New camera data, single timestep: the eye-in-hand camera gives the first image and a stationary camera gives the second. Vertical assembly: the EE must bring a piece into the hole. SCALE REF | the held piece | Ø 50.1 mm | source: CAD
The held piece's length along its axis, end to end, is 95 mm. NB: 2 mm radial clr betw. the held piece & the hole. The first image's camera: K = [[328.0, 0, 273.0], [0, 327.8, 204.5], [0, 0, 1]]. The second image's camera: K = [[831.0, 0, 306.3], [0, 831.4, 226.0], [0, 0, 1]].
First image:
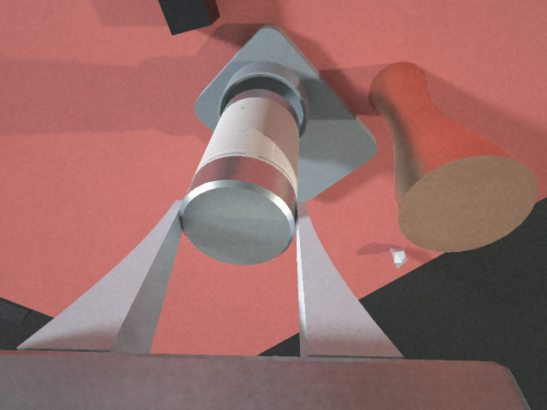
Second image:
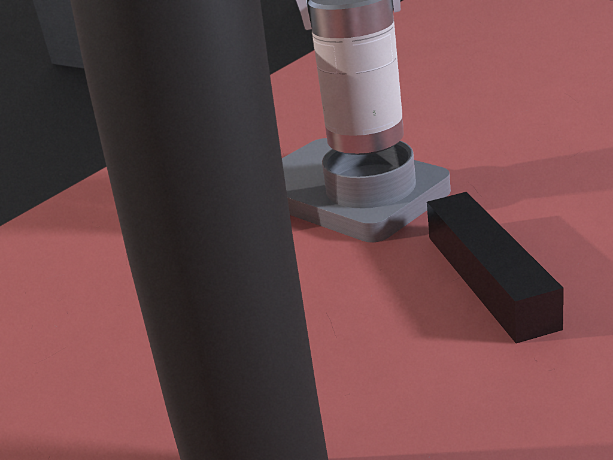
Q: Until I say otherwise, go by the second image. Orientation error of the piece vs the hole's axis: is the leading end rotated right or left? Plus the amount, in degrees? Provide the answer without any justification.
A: 0 degrees
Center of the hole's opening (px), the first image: (262, 118)
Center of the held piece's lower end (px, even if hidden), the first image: (260, 126)
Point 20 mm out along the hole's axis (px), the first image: (259, 132)
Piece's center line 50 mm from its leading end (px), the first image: (250, 169)
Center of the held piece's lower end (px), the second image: (365, 139)
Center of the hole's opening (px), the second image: (367, 156)
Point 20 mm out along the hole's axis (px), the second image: (364, 128)
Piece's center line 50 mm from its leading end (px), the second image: (357, 66)
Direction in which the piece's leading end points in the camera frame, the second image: [0.14, 0.86, 0.49]
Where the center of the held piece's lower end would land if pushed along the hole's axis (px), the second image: (367, 156)
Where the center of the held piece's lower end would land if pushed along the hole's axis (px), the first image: (262, 117)
